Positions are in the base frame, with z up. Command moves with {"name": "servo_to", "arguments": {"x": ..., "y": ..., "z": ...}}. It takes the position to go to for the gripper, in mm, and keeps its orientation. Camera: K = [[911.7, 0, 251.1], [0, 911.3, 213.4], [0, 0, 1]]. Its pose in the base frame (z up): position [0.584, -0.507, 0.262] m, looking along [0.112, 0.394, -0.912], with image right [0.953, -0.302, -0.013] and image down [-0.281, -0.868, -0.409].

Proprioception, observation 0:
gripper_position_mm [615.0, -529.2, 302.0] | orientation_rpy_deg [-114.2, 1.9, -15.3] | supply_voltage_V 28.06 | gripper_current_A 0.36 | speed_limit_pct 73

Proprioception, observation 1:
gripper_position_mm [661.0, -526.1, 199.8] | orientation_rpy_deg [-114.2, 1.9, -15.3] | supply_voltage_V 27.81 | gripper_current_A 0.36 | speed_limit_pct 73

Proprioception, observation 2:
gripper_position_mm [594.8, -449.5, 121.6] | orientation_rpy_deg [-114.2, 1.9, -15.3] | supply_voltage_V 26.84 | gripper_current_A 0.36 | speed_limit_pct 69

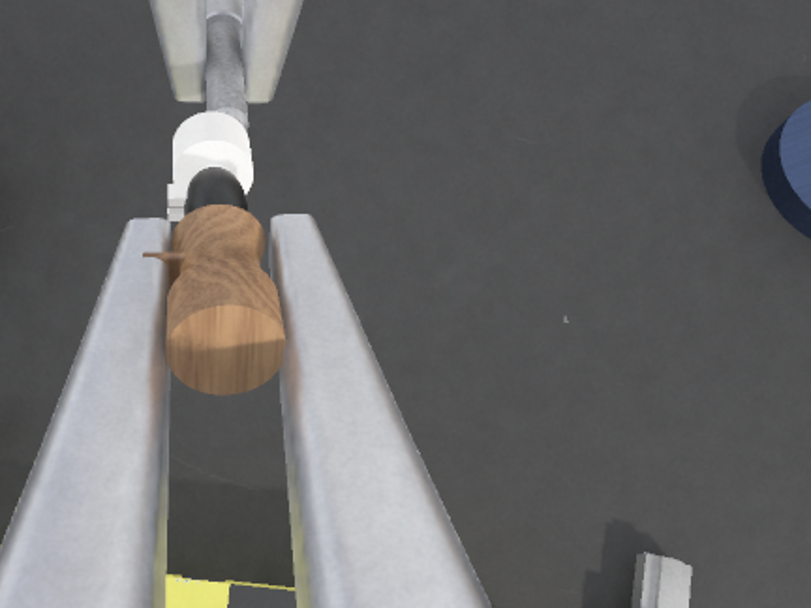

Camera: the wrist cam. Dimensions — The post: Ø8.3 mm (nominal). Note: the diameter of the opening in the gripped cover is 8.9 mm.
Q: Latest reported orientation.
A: [-114.2, 1.9, -15.3]
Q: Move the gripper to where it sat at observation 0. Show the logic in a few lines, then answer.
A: Now at [594.8, -449.5, 121.6]
Move by [20.2, -79.7, 180.4]
x: 594.8 + 20.2 = 615.0
y: -449.5 - 79.7 = -529.2
z: 121.6 + 180.4 = 302.0
Answer: {"name": "servo_to", "arguments": {"x": 615.0, "y": -529.2, "z": 302.0}}
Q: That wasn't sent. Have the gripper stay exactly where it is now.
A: {"name": "servo_to", "arguments": {"x": 594.8, "y": -449.5, "z": 121.6}}
